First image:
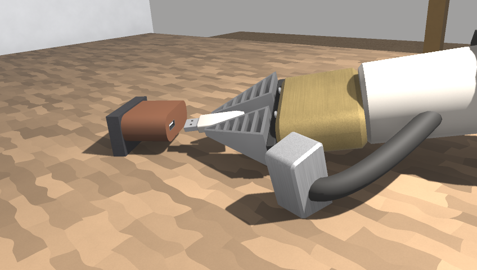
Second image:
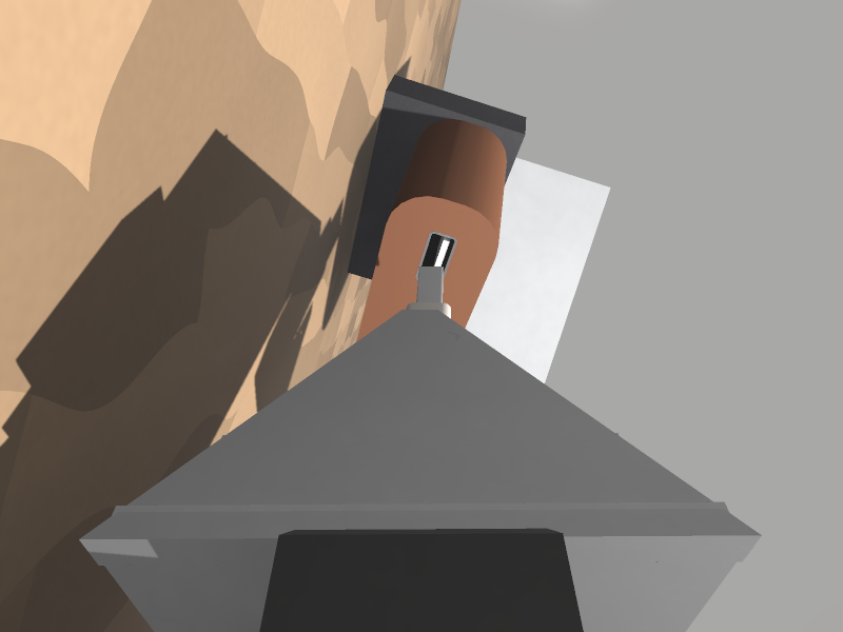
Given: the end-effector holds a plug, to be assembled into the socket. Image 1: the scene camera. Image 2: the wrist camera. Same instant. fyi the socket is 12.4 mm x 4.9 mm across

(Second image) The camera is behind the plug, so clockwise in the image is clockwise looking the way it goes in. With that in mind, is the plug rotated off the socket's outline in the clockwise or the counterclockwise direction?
It's rotated off in the counterclockwise direction.
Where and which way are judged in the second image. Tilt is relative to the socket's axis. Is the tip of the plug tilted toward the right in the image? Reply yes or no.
no
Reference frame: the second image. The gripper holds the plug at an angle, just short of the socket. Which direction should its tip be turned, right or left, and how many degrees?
Right, 7 degrees
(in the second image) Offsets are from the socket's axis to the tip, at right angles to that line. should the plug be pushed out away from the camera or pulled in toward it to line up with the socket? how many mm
pushed out away from the camera, 2.0 mm
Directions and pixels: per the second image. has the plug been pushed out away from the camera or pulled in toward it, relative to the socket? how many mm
pulled in toward the camera, 2.0 mm
